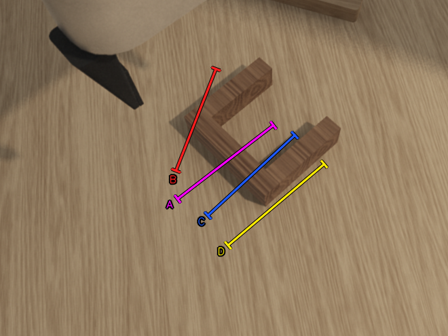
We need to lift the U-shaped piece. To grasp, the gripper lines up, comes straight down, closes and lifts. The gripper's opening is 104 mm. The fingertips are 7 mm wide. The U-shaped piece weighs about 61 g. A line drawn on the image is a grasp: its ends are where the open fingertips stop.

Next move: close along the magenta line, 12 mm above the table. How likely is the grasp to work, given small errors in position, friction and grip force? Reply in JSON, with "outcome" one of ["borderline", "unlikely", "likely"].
{"outcome": "likely"}
